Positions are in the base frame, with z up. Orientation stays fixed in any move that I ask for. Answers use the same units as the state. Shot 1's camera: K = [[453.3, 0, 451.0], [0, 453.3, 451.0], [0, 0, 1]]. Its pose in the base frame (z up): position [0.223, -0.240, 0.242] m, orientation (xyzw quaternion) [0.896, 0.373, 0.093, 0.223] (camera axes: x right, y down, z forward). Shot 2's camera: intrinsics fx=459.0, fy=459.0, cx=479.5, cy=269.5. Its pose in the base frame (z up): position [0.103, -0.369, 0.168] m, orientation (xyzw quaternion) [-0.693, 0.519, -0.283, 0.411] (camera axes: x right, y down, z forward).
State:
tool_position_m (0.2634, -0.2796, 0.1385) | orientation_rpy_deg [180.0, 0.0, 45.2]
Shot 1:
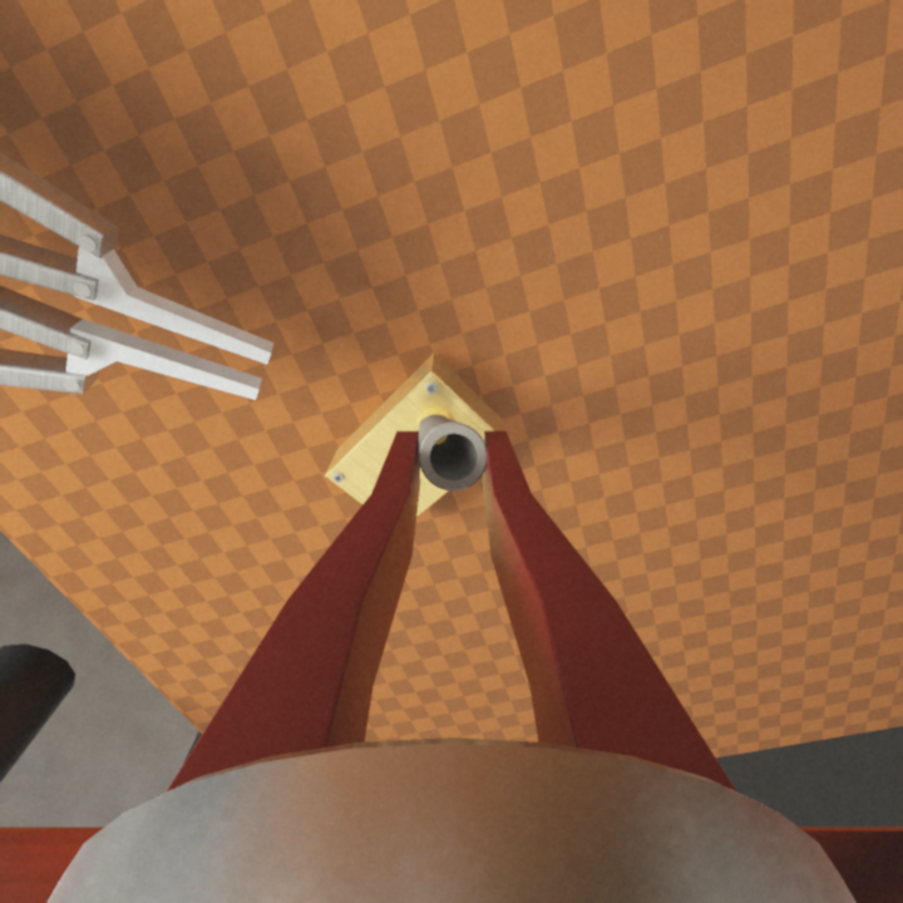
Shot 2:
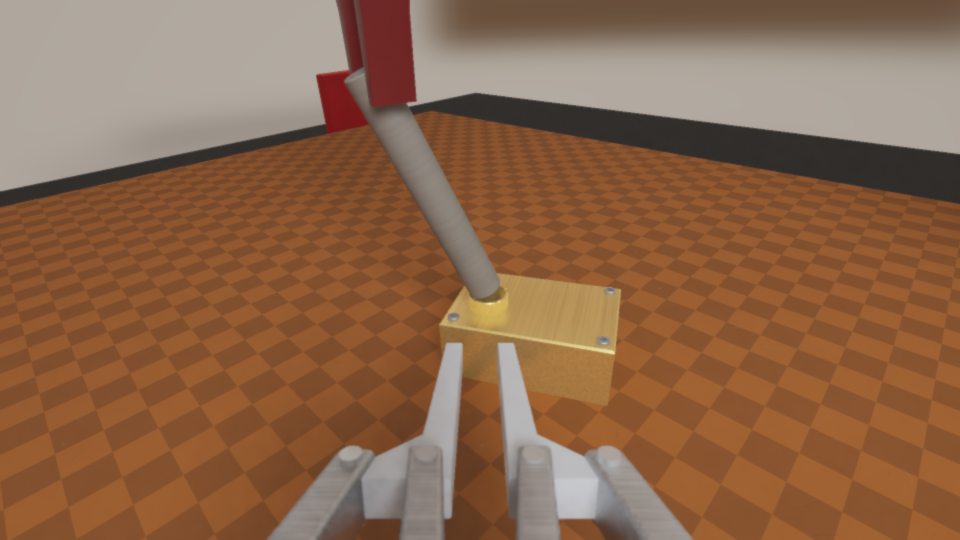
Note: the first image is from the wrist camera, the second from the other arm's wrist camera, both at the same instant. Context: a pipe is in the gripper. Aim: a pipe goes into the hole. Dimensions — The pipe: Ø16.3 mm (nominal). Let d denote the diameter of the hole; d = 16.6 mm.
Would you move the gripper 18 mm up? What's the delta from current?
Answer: (0.0000, 0.0000, 0.0180)
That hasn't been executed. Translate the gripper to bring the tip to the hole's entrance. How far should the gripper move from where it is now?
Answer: (0.0012, -0.0013, -0.0040)
